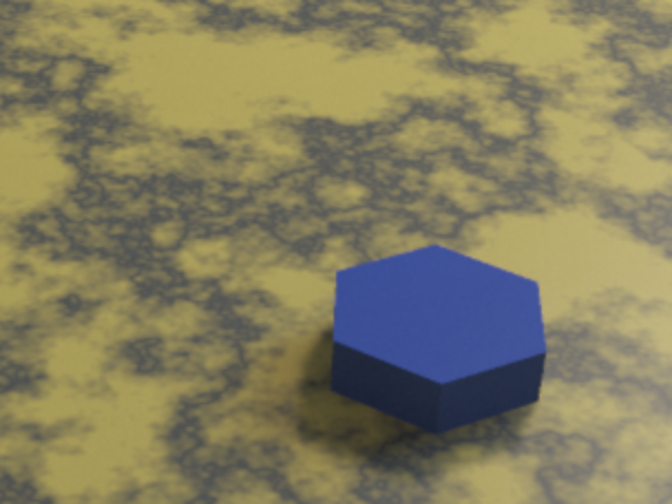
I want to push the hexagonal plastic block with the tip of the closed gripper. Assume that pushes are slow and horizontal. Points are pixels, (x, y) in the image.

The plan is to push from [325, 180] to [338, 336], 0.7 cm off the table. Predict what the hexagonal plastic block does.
It slides, and turns counterclockwise by about 40° (seen from above).
